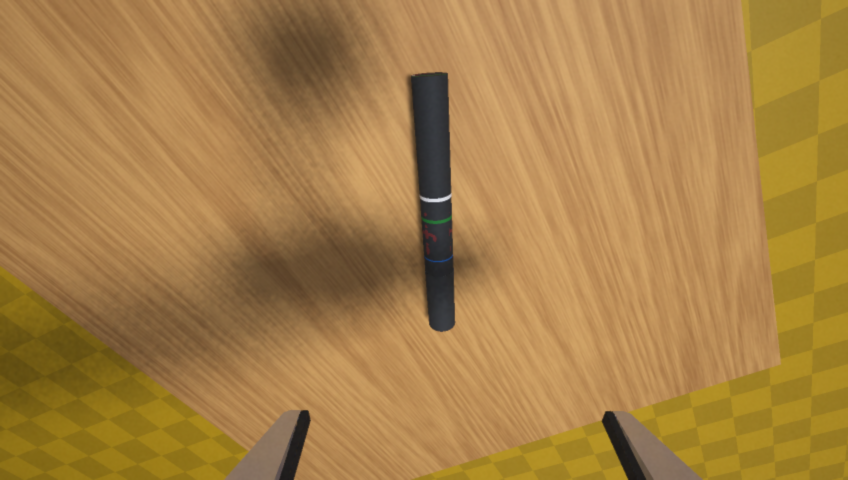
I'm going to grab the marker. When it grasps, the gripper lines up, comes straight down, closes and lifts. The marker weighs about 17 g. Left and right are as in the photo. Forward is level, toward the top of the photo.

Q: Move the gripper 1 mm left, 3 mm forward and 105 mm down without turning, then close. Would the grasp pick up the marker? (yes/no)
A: no

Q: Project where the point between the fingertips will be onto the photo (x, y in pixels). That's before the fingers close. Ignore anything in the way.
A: (439, 225)

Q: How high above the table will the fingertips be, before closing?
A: 13 mm
